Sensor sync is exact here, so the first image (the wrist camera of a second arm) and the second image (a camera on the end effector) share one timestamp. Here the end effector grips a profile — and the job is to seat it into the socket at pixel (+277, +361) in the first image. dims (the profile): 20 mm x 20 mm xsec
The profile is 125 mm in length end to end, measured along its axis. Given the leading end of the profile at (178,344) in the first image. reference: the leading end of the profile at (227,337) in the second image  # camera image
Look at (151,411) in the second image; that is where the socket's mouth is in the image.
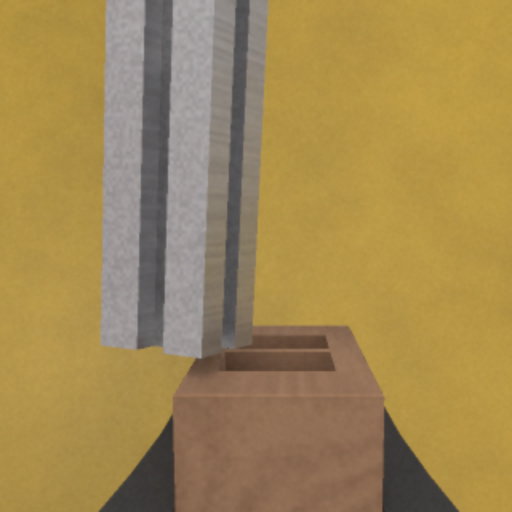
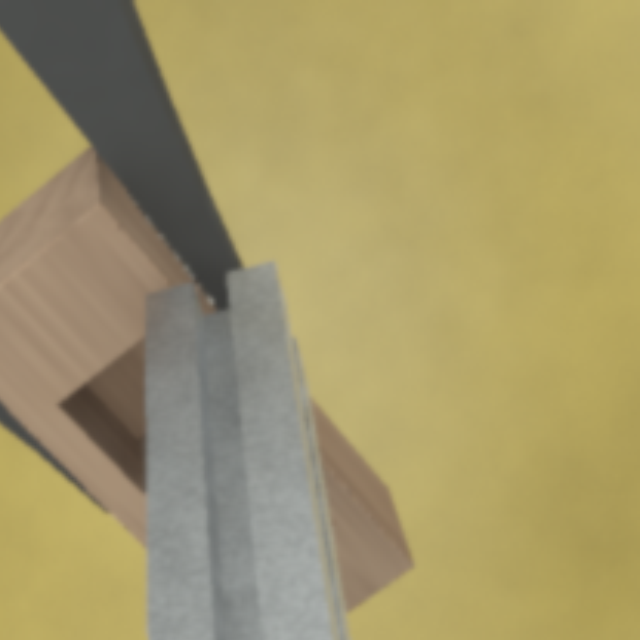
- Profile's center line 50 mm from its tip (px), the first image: (188,56)
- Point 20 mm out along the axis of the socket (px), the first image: (276,252)
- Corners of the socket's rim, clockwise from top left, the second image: (56,404), (159,324), (243,419), (143,494)
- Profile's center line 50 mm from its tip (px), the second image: (242,502)
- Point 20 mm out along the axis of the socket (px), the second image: (157,470)
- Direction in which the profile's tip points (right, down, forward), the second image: [-0.09, -0.61, 0.79]
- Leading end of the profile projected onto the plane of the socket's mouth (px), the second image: (225,327)
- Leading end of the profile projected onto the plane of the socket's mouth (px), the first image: (179,364)
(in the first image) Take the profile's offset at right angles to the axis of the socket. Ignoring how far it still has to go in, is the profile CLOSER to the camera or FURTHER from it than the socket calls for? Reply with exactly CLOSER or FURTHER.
CLOSER
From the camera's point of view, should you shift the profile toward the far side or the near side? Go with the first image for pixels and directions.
The far side
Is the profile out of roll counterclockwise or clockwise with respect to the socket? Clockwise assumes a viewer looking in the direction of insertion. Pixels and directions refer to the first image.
Clockwise
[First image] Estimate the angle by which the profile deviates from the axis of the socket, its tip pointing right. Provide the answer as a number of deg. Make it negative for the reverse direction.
-3
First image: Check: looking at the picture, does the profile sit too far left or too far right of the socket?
Too far left
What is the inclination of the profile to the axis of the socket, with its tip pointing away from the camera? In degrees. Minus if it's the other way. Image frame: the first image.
0
